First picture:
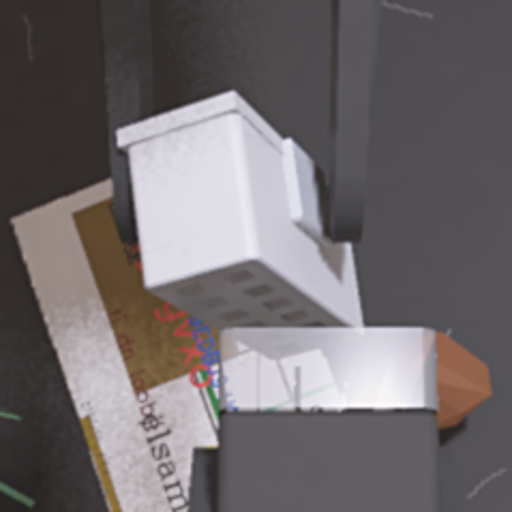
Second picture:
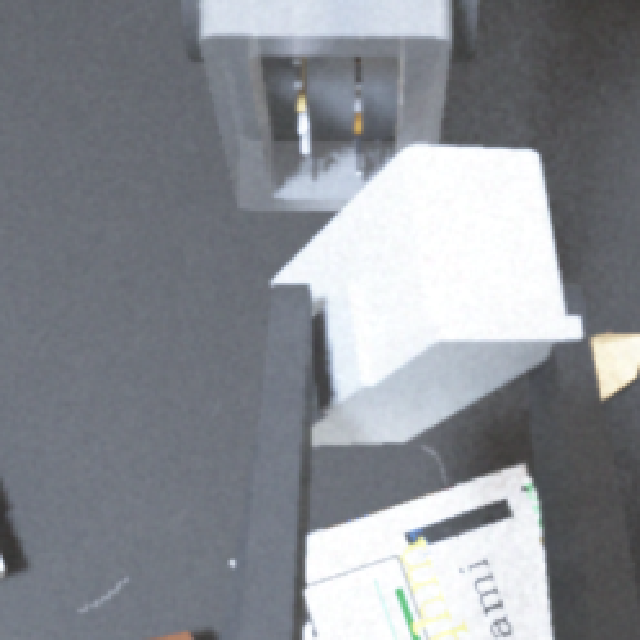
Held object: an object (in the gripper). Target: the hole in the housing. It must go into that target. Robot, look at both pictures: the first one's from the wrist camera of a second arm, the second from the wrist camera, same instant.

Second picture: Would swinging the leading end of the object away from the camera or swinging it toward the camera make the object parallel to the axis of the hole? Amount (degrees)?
toward, 1°
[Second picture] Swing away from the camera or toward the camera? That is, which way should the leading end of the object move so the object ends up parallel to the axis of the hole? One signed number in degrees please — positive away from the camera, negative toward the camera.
-1
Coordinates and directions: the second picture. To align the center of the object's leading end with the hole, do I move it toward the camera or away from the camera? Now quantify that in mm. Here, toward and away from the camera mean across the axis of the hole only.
away, 0.2 mm
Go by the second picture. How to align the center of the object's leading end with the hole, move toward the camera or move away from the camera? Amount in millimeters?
away, 0.2 mm
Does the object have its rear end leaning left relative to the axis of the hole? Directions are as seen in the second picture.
no
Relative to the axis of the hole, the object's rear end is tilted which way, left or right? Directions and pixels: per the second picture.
right
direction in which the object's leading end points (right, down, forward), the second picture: [-0.13, -0.96, 0.24]
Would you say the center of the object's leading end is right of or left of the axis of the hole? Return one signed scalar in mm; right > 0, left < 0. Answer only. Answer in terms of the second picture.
6.8
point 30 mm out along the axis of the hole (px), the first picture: x=317, y=166
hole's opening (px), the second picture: x=330, y=135
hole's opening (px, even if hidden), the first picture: x=319, y=390
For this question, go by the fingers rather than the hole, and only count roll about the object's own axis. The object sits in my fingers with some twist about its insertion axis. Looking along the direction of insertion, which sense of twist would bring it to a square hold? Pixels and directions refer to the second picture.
Counterclockwise
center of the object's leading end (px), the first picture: x=264, y=315
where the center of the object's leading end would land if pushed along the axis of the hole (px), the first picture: x=264, y=390
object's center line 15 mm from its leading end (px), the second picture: x=413, y=358
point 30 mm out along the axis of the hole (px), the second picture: x=327, y=409
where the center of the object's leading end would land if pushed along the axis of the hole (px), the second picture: x=393, y=135
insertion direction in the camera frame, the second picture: [0.00, -0.97, 0.23]
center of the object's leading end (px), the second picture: x=393, y=222
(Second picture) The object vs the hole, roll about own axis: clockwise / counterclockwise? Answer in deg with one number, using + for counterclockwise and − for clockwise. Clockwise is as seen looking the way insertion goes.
-23
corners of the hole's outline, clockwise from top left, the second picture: x=246, y=55, x=405, y=56, x=395, y=199, x=270, y=198
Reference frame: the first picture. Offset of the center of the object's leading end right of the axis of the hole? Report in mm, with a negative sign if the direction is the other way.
-6.8
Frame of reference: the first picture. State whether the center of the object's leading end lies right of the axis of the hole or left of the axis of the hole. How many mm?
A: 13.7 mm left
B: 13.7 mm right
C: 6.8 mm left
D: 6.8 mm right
C
